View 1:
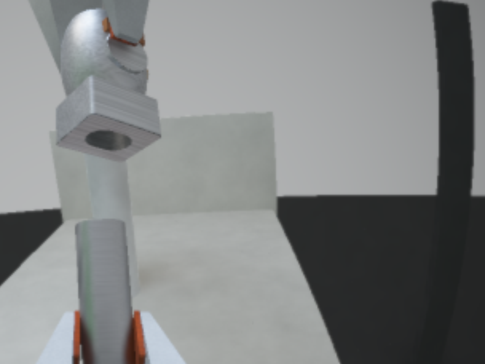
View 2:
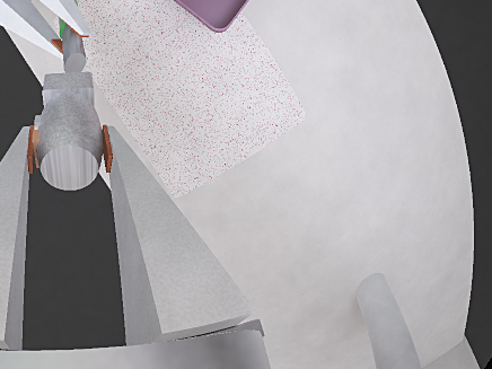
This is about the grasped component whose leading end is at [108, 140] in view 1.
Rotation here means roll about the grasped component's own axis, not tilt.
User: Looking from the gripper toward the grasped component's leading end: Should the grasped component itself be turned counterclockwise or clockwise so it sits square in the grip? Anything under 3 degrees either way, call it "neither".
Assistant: clockwise
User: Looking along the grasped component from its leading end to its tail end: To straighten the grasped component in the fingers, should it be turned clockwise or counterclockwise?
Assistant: counterclockwise
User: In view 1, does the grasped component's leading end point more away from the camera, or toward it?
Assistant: toward
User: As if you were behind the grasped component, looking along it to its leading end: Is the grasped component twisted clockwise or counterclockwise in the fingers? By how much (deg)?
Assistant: counterclockwise, 4.4 degrees
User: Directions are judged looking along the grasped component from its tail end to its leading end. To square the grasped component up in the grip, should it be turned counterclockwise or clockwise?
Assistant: clockwise
